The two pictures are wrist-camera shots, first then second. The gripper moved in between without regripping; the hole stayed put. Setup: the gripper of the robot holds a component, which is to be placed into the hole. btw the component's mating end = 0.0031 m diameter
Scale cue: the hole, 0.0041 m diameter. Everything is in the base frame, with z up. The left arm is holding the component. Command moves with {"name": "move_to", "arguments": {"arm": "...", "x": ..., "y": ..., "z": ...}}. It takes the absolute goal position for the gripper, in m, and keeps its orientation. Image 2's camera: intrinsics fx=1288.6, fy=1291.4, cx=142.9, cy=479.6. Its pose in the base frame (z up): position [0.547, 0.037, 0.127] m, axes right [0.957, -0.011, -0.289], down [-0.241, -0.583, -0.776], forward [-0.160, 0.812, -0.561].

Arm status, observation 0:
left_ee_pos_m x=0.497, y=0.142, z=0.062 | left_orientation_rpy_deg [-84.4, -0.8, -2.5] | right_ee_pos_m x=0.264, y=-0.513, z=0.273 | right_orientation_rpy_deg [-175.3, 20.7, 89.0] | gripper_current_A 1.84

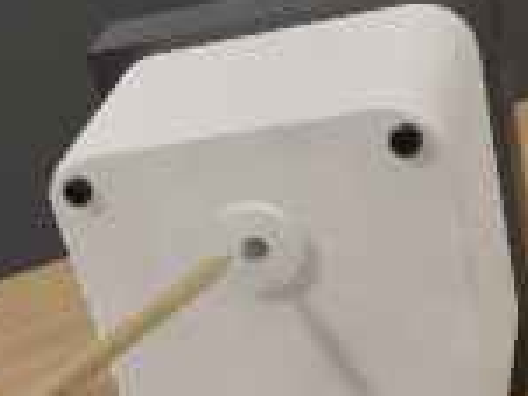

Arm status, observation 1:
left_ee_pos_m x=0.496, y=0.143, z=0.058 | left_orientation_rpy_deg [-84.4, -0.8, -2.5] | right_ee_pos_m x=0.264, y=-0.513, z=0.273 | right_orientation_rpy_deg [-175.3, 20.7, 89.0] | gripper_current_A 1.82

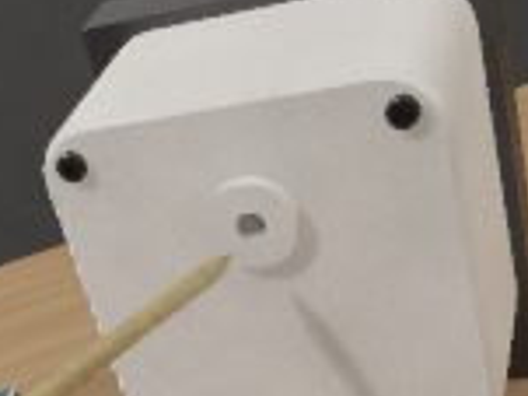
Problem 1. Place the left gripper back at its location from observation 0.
{"name": "move_to", "arguments": {"arm": "left", "x": 0.497, "y": 0.142, "z": 0.062}}
